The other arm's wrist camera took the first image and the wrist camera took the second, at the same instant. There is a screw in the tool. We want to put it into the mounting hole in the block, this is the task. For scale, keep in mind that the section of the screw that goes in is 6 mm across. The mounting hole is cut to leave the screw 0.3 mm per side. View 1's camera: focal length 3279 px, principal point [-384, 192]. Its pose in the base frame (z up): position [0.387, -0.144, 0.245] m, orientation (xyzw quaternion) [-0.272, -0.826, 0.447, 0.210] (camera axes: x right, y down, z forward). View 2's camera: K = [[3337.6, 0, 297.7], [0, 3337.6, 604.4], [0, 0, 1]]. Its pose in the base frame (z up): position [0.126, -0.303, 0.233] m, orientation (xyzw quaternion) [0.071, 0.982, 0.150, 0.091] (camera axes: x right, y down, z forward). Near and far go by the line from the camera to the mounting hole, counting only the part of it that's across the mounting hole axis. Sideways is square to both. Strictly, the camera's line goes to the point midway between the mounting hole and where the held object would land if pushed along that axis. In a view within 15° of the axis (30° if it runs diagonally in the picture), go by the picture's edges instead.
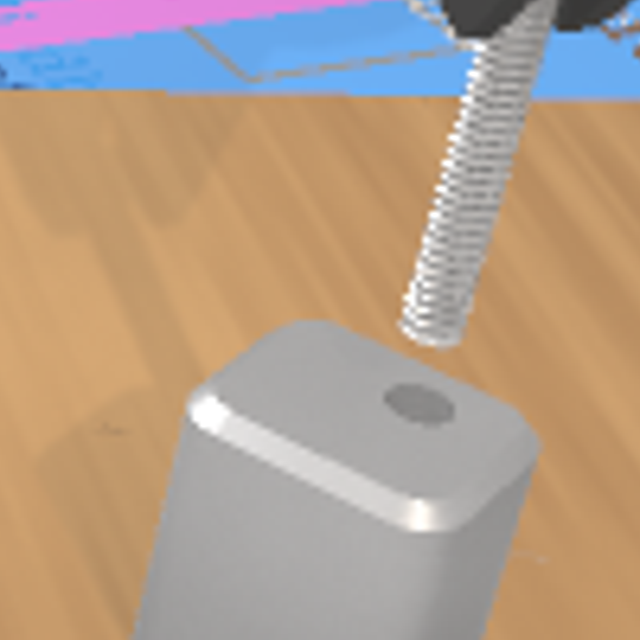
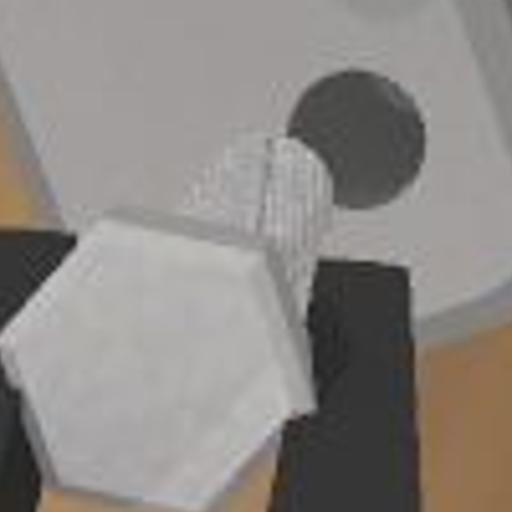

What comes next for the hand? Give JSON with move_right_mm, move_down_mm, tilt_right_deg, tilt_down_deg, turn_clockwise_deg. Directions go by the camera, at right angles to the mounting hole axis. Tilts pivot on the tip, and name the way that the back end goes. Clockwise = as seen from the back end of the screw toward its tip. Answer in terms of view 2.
{"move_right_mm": 2.6, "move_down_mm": -1.0, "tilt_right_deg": -4, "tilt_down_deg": 3, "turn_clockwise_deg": 0}
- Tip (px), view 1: [429, 333]
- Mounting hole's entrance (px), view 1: [420, 404]
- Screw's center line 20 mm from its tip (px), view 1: [485, 138]
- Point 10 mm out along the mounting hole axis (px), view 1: [444, 315]
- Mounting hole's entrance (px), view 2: [356, 140]
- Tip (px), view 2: [270, 197]
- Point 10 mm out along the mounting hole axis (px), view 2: [324, 179]
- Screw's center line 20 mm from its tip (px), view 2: [224, 267]
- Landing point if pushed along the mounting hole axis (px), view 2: [302, 159]
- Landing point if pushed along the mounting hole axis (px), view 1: [406, 415]
